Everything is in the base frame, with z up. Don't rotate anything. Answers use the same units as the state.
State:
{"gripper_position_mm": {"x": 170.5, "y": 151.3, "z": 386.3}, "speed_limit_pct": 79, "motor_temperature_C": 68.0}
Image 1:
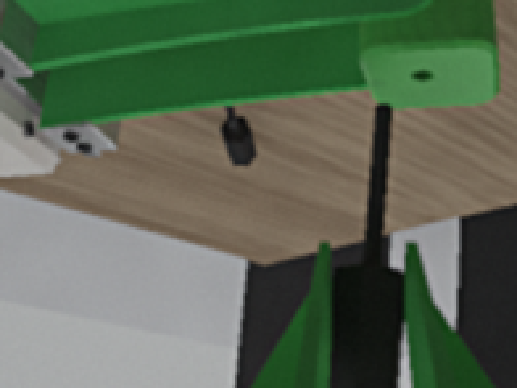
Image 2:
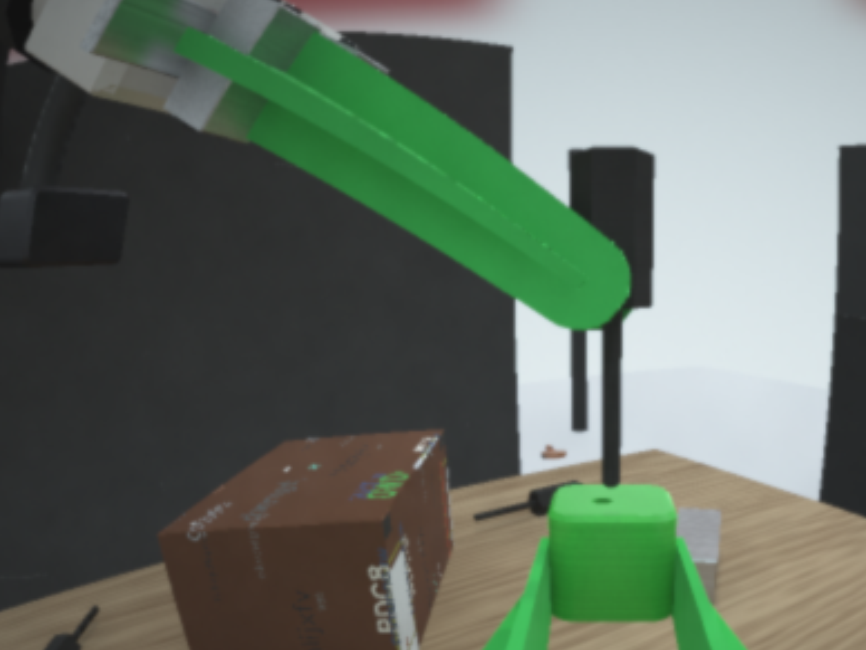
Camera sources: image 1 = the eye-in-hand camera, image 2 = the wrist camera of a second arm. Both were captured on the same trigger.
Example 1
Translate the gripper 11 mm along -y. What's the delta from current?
{"x": 0.0, "y": -11.0, "z": 0.0}
